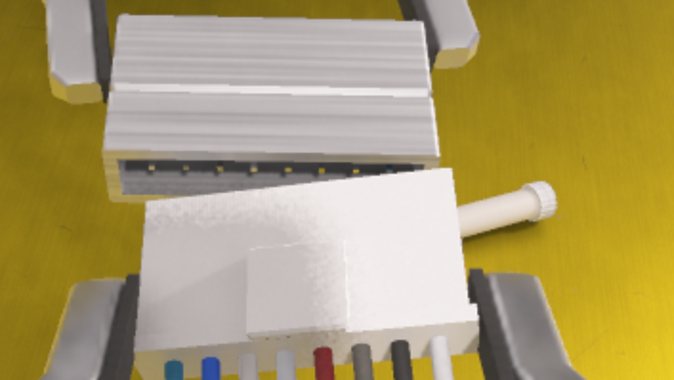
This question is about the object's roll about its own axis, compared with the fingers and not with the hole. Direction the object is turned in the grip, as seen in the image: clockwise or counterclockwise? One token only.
counterclockwise

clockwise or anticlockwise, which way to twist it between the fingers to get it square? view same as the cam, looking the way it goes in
clockwise

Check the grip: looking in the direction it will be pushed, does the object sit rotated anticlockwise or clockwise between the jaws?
It sits rotated anticlockwise between the jaws.

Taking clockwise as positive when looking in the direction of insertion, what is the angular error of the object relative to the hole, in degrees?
-12°

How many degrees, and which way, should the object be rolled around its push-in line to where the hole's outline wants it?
12° clockwise.

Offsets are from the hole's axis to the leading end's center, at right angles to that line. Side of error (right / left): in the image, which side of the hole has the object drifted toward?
Right
